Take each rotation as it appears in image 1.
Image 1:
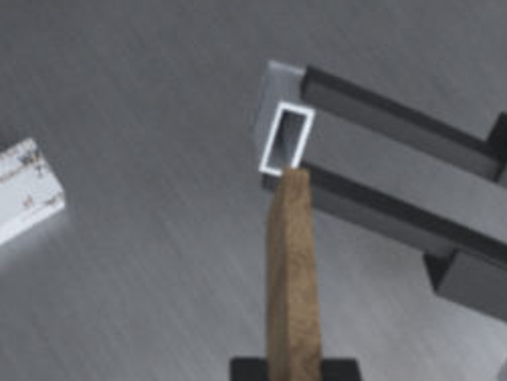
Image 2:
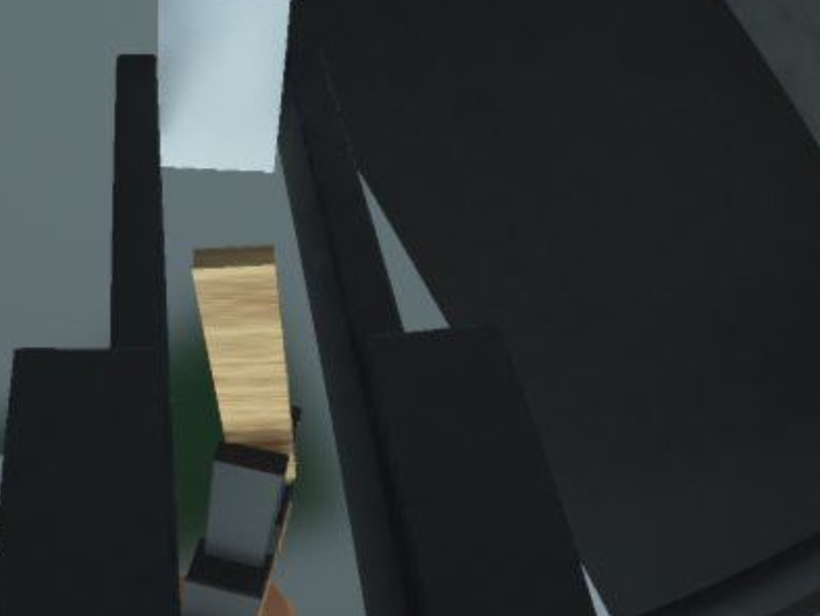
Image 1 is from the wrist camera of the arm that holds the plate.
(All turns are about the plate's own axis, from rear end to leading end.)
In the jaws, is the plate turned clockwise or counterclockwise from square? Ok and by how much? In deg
clockwise, 12°
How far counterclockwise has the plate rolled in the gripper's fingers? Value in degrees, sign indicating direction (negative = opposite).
-12
